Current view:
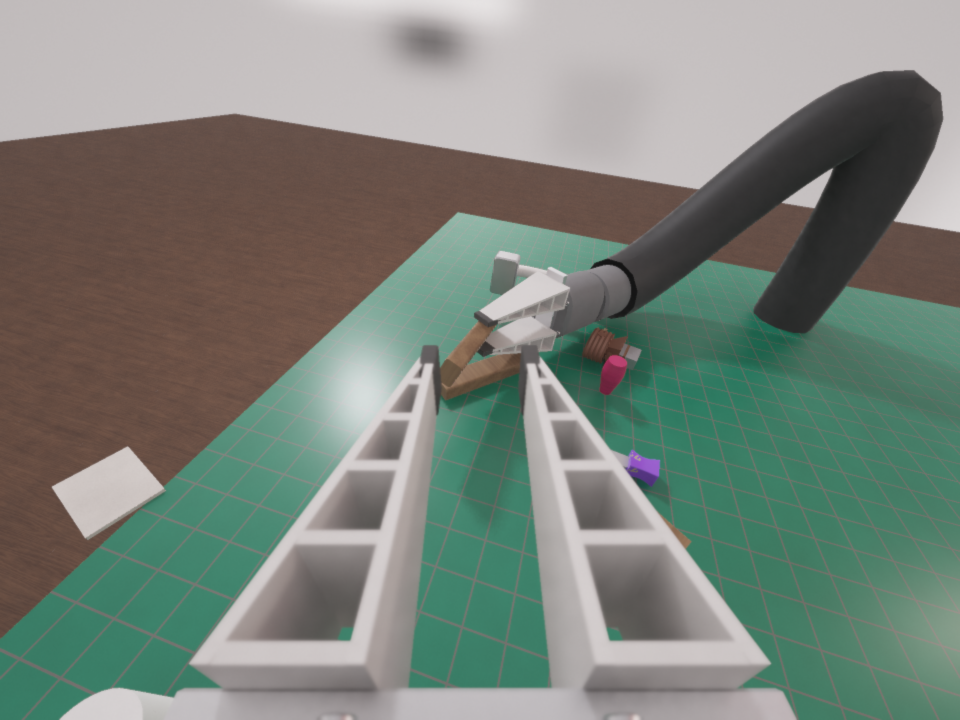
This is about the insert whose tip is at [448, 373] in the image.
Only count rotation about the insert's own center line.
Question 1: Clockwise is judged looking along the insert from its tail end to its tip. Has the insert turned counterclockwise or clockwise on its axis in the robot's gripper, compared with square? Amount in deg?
21 degrees counterclockwise
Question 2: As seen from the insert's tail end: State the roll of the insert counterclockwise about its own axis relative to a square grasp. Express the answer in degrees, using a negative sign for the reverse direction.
21
